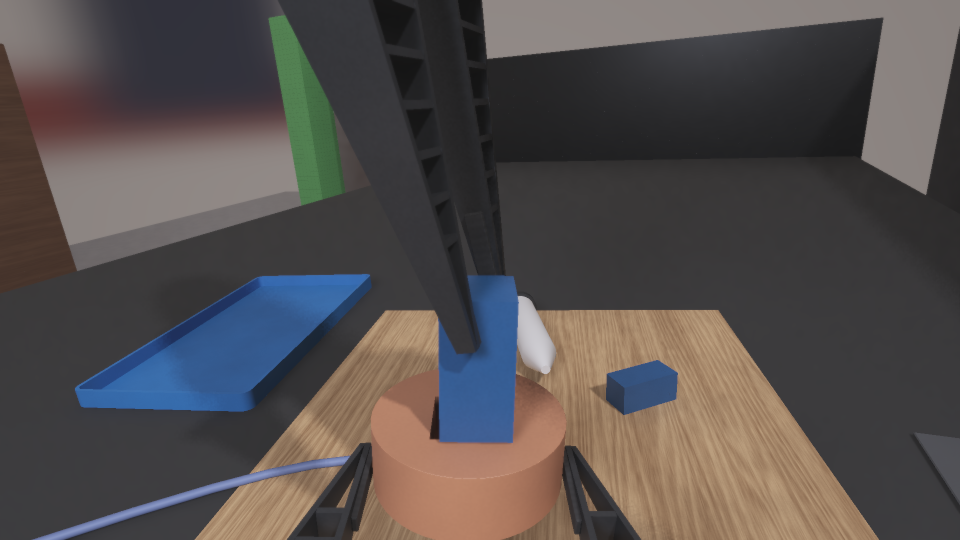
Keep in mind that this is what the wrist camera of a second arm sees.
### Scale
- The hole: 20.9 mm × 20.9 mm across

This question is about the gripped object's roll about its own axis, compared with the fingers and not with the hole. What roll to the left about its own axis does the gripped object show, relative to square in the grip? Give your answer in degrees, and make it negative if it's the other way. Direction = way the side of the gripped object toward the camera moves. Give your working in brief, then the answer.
Across its tip, its midline runs from (441, 420) to (510, 421)
Square in the fingers, that would run from (443, 414) to (509, 427)
So it's rolled about 17° to the right
=> -17

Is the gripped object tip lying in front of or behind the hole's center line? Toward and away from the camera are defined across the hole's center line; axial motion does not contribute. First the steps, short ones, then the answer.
Tip at (476, 420), hole at (469, 417)
Gap along the axis ≈ 0.9 mm
Pushed straight in, it lands at (476, 423)
Its miss has a component of 6.3 px toward the viewer
Scale that way ≈ 2.1 px/mm
Offset = 6.3 / 2.1 = 3.0 mm
=> in front

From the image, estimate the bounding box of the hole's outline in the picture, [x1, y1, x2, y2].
[429, 396, 509, 440]

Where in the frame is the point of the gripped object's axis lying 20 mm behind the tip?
(477, 354)

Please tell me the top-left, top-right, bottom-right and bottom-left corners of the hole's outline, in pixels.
(435, 396), (505, 397), (509, 440), (429, 439)

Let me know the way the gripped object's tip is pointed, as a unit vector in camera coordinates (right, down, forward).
[-0.02, 0.95, 0.31]

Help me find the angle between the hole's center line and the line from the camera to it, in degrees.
57°

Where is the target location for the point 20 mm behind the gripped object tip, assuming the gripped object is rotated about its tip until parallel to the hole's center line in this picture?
(477, 354)
